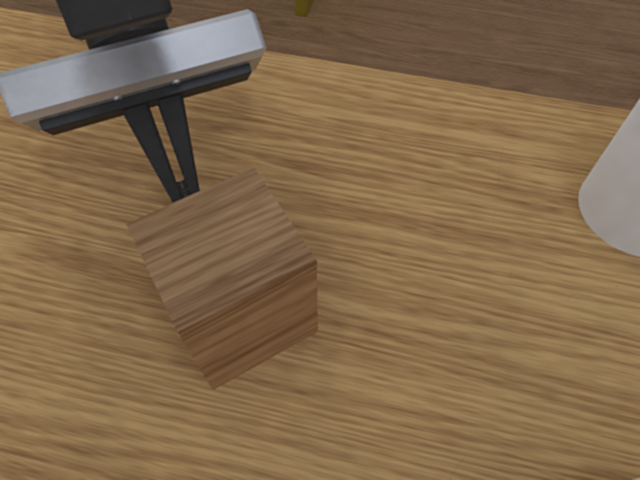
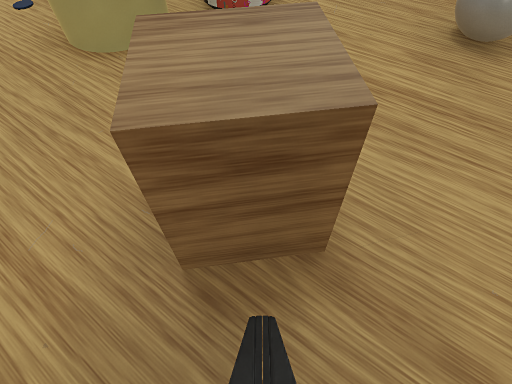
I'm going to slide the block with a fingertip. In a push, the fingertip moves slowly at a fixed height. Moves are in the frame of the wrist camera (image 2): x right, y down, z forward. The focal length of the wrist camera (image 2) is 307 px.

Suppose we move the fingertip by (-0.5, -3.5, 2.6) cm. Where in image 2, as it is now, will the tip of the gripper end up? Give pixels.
(249, 224)

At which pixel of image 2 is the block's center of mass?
(243, 149)

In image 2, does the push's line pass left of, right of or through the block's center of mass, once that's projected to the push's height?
Through it

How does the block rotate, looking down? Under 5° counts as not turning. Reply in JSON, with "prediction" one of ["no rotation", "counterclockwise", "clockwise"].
{"prediction": "no rotation"}
